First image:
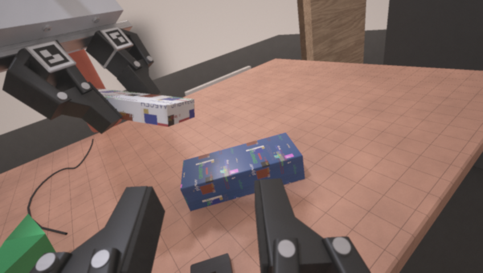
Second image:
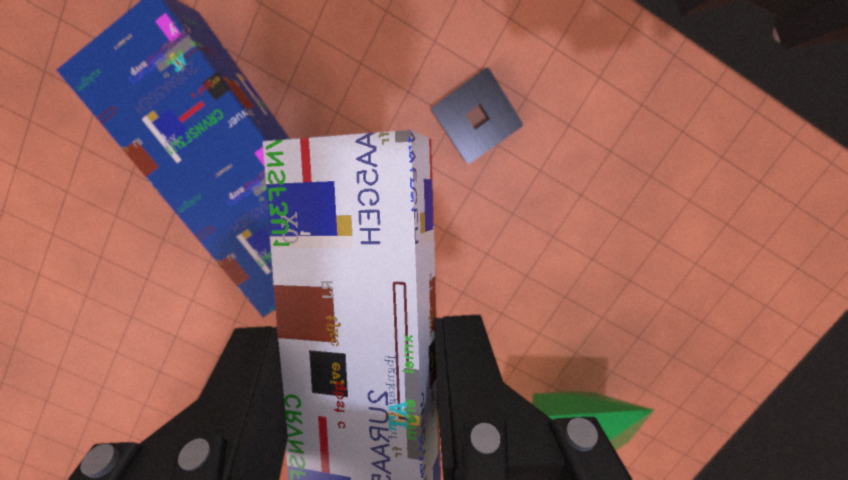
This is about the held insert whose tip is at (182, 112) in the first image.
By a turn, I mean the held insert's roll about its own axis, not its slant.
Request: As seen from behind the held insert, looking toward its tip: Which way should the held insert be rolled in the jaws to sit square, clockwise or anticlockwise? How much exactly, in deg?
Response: clockwise, 16°
